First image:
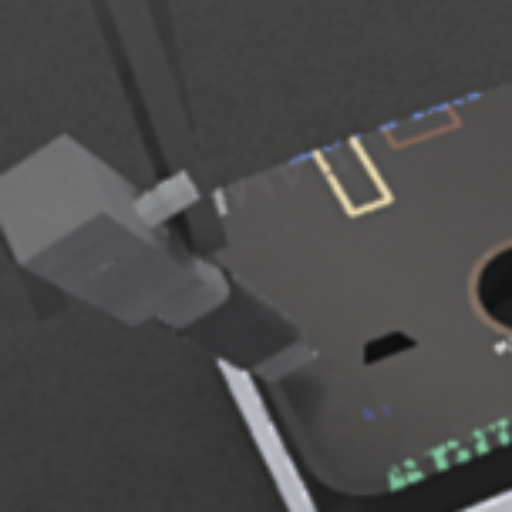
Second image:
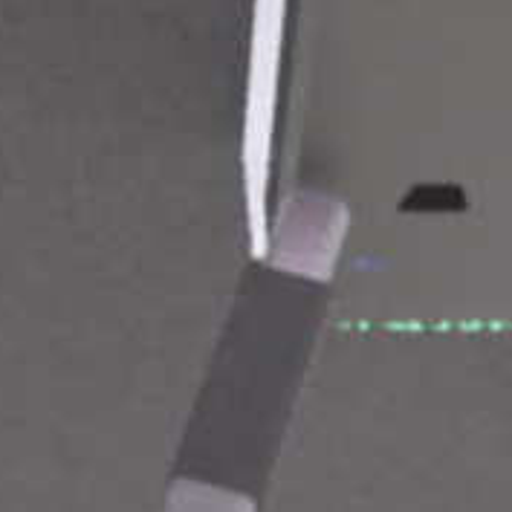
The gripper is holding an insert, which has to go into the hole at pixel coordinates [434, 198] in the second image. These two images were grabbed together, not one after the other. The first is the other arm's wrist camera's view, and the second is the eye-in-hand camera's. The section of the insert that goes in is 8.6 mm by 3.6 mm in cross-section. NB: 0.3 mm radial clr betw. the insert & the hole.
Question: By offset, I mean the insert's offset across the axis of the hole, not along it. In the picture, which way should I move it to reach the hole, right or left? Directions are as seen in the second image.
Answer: right
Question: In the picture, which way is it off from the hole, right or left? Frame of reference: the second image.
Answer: left
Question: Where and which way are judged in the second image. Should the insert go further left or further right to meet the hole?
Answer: right
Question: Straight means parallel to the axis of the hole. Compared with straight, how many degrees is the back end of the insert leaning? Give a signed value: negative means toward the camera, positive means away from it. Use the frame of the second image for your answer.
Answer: +11°
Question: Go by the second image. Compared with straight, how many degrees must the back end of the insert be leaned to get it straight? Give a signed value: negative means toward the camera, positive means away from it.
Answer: -11°
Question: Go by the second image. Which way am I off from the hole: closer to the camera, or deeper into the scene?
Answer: Closer to the camera.
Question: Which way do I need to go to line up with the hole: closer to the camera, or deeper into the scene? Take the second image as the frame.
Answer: Deeper into the scene.
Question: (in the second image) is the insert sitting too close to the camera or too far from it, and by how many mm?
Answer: too close to the camera, 6.6 mm
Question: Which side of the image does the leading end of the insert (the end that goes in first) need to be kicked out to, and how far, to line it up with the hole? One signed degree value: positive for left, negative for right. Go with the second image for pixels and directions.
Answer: 23°
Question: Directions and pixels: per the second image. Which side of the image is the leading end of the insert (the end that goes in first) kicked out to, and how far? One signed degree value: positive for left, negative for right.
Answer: -23°
